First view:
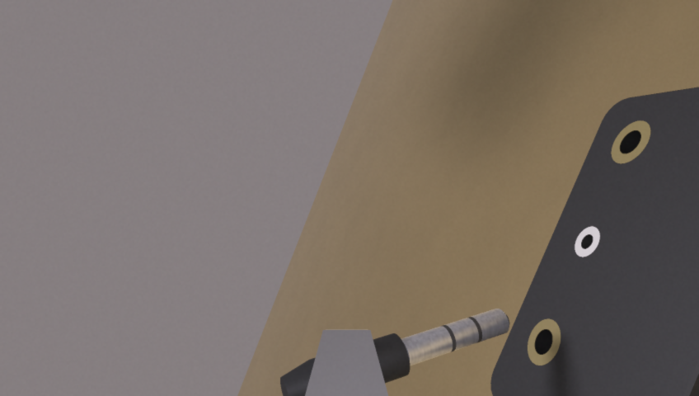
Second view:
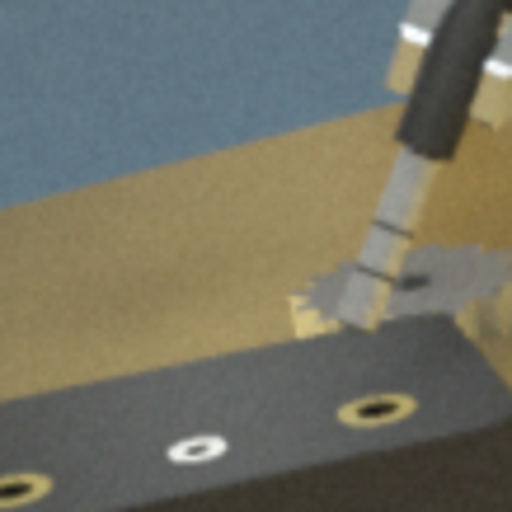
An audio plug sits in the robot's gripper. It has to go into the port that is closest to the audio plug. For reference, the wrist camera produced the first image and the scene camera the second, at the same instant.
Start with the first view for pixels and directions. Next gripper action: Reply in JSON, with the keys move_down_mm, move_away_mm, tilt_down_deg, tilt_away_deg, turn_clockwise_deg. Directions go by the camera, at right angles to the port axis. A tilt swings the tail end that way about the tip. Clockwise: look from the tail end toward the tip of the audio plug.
{"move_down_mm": 1.2, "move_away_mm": 0.8, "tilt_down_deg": -34, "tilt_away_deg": 9, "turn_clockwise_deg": 0}
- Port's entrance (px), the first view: x=543, y=341
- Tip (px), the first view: x=503, y=319
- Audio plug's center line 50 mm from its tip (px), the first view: x=318, y=381
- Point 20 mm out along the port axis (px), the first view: x=479, y=314
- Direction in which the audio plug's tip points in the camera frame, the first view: [0.91, -0.18, 0.36]
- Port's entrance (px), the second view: x=377, y=410
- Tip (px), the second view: x=353, y=330
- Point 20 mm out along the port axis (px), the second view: x=355, y=291
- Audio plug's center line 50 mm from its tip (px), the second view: x=468, y=32
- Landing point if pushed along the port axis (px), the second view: x=368, y=410
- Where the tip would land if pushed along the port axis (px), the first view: x=547, y=338
